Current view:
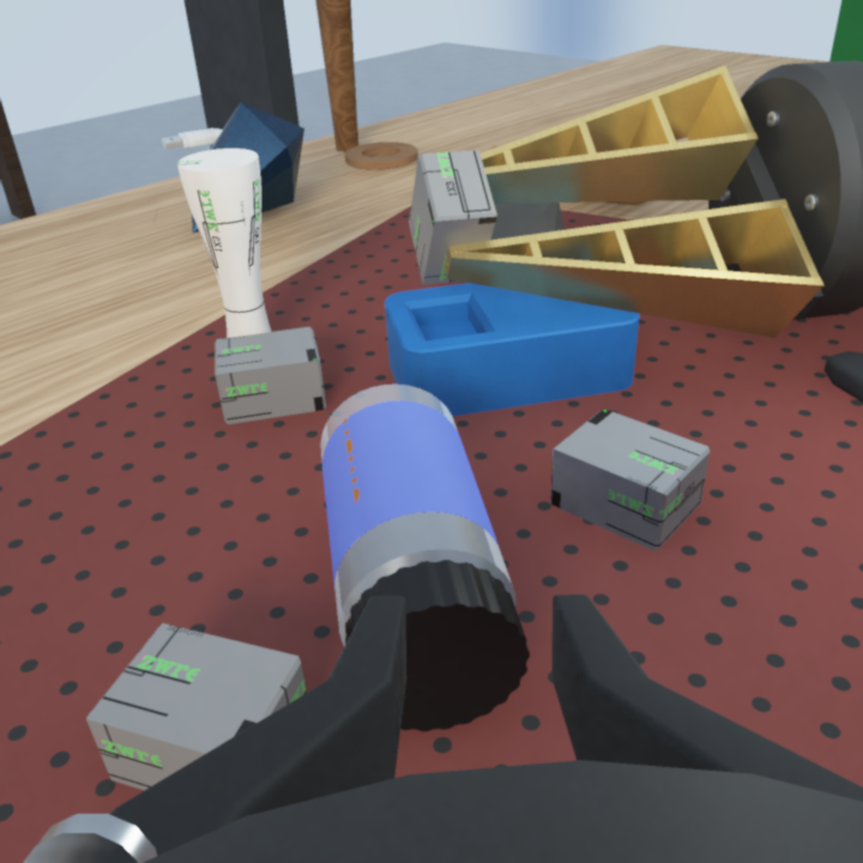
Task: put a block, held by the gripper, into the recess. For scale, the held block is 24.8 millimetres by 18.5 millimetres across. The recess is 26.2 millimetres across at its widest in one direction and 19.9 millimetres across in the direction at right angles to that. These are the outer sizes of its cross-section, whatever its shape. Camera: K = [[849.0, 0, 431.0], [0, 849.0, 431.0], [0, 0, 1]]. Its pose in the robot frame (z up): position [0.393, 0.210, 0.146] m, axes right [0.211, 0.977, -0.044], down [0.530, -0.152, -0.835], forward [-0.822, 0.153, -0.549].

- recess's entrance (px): (448, 316)
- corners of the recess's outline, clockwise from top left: (410, 303), (467, 296), (488, 329), (426, 337)
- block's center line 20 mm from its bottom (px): (451, 211)
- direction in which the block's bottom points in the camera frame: [-0.12, 0.42, 0.90]
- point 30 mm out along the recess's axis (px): (444, 227)
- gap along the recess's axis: 17.6 mm
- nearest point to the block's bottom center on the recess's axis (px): (446, 265)
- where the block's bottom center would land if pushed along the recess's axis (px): (445, 301)
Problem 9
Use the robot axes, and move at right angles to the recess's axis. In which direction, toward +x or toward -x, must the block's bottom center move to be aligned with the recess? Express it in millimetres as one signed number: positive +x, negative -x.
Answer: 11.2
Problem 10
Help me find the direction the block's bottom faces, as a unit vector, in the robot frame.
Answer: [-0.54, -0.04, -0.84]
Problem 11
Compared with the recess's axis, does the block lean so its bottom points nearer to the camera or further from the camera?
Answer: further
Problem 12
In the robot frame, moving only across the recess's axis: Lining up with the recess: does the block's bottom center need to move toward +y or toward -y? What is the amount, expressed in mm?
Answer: 1.6 mm -y
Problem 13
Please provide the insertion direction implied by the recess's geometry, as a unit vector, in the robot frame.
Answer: [0.00, 0.00, -1.00]
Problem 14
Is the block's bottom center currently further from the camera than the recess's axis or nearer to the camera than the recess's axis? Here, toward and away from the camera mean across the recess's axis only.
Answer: further
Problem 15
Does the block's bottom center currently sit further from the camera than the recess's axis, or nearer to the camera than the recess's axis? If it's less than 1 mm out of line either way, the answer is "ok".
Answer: further
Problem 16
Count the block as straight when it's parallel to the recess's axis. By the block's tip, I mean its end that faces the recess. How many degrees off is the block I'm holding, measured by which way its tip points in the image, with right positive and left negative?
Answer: -9°
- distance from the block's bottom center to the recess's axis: 11.3 mm
